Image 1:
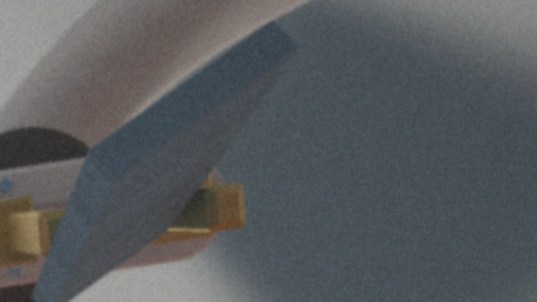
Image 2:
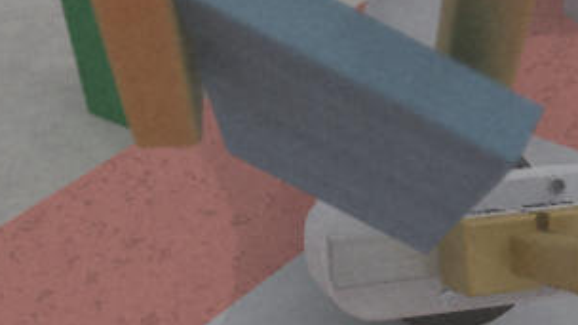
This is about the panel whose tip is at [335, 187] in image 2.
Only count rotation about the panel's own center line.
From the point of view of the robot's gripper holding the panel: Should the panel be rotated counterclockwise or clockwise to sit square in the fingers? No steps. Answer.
Counterclockwise
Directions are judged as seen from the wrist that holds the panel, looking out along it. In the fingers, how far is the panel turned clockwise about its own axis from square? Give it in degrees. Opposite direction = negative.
28
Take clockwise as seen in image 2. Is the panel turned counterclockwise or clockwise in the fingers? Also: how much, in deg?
28° clockwise
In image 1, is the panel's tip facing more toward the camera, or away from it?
Toward
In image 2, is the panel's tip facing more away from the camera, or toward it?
Away
